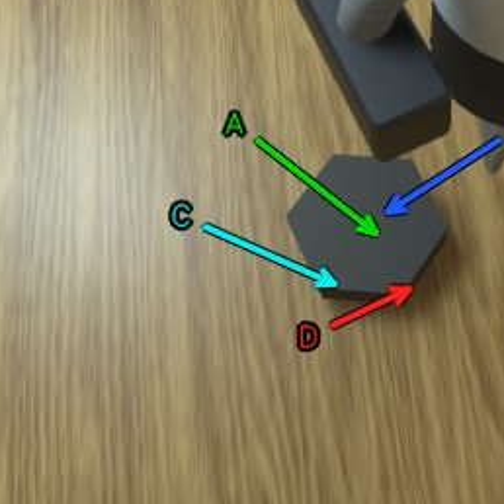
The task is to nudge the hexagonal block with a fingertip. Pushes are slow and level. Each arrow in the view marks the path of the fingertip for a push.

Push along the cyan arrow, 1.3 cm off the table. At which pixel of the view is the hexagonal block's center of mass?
(367, 228)

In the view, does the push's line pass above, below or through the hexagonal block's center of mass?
Below it

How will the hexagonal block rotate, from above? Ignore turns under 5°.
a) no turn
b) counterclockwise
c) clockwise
b
